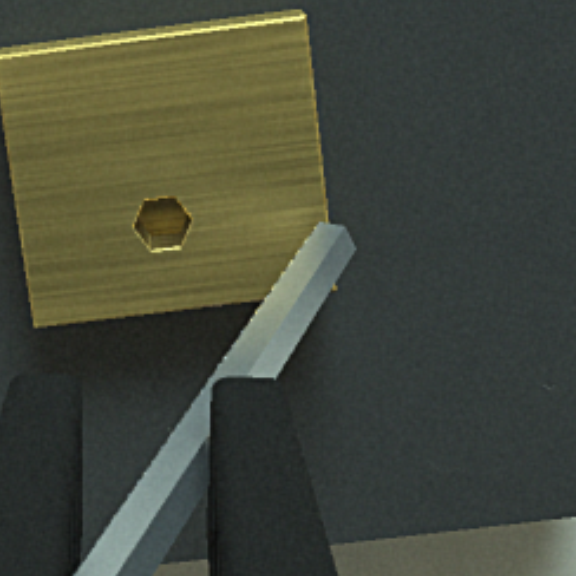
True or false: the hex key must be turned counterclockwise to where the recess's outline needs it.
True
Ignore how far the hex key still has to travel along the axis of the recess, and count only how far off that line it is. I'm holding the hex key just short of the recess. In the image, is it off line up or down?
down
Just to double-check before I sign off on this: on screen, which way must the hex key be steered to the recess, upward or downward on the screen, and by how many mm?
Upward, 1 mm
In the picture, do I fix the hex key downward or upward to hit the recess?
Fix it upward in the picture.
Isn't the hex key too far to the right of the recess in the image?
Yes
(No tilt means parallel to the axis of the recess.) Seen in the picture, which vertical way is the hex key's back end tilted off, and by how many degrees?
Down, 13°
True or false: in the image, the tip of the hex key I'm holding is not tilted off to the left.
True
